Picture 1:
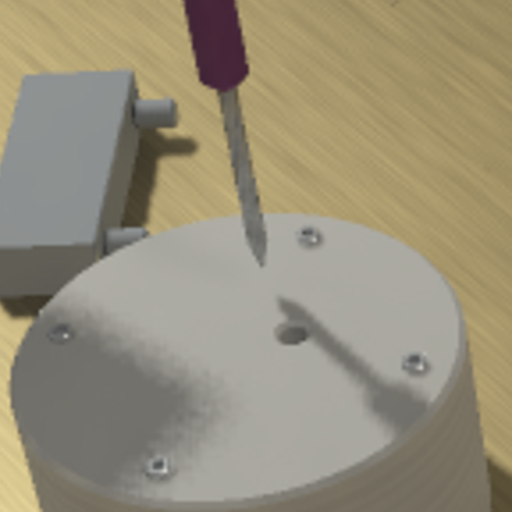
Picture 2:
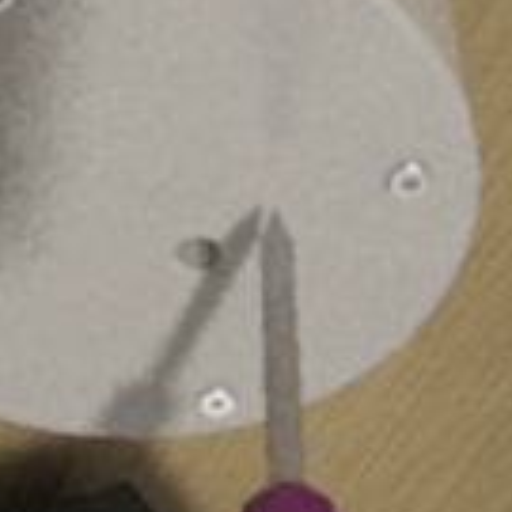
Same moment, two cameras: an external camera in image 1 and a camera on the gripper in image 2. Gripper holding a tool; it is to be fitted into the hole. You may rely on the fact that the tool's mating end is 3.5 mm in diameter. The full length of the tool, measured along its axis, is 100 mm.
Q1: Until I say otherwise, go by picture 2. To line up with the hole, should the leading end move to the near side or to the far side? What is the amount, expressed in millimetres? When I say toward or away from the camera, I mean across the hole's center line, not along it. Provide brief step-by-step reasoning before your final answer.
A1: Picture 2: leading end at x=275, y=209, hole at x=199, y=259
Picture 1: leading end at x=262, y=266, hole at x=293, y=332
Let g be the gap along the axis, d the offset away from picture 2's camera, and s the offset to the right in picture 2
s ≈ 8.4 mm
In picture 2 it looks -5.5 mm out along the axis: 0.7 g + 0.71 d - 0.03 s = -5.5
In picture 1 it looks 12.0 mm out along the axis: 0.79 g - 0.41 d + 0.45 s = 12.0
Solving: g = 4.3 mm, d = -11.7 mm
=> 11.7 mm to the far side
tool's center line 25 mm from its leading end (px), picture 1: x=238, y=147
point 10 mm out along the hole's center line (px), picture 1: x=283, y=286
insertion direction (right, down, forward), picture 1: [0.08, 0.64, 0.76]
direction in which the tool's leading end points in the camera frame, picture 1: [0.08, 0.65, 0.76]
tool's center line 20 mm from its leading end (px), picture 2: x=281, y=348
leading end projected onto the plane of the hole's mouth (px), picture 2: x=274, y=182
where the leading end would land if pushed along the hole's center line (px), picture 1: x=266, y=286

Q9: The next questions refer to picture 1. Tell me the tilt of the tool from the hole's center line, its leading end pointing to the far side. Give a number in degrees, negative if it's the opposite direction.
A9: 0
